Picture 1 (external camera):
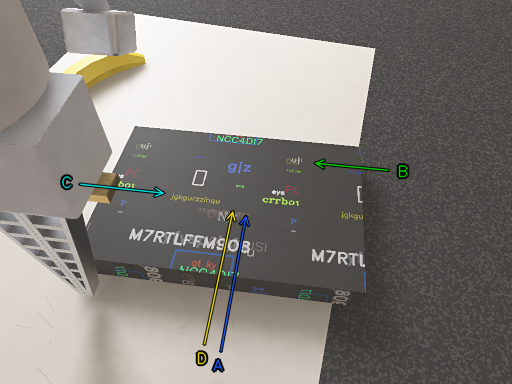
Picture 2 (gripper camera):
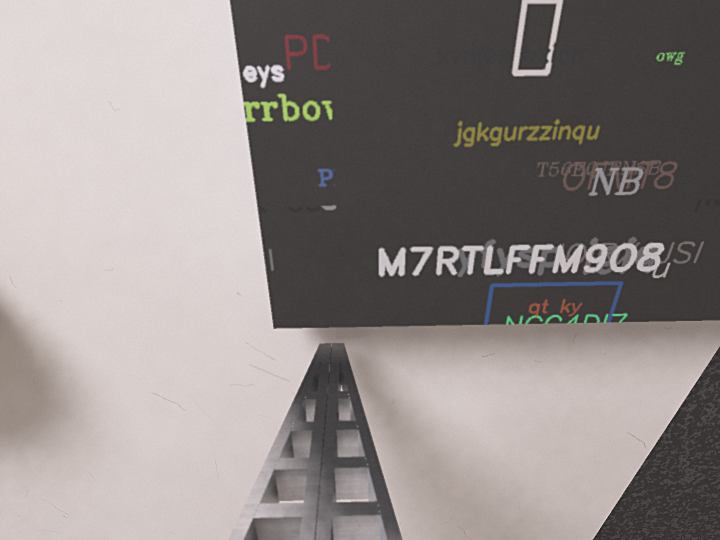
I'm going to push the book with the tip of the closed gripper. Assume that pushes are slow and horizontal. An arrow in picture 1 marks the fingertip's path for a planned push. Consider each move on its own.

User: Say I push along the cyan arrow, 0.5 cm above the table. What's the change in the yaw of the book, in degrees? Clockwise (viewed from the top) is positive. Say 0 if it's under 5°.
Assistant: 0

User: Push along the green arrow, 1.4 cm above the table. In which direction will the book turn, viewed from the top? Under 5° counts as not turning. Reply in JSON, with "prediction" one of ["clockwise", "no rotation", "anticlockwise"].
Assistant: {"prediction": "anticlockwise"}

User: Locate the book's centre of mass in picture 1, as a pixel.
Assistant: (232, 204)
